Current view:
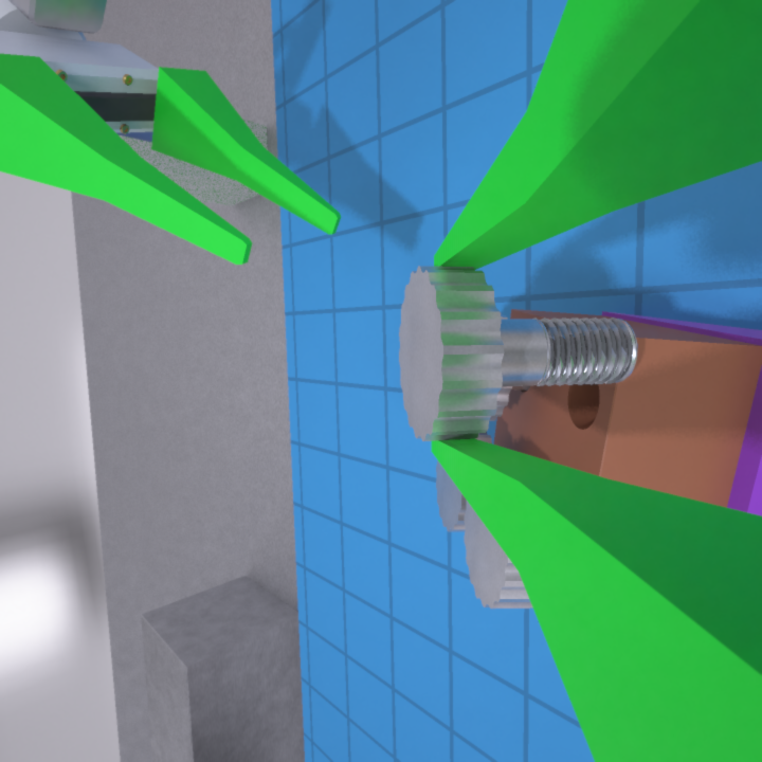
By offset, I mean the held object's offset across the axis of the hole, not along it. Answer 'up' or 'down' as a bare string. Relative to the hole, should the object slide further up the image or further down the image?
down

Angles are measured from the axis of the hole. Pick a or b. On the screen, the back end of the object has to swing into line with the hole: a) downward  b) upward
b

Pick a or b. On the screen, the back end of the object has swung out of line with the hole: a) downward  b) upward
a

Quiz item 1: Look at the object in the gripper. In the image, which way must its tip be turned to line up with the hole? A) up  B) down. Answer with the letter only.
B

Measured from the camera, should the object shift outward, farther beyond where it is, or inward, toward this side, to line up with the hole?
Outward

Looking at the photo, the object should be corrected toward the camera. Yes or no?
No

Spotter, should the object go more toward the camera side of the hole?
No

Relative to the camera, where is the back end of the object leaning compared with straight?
Toward the camera
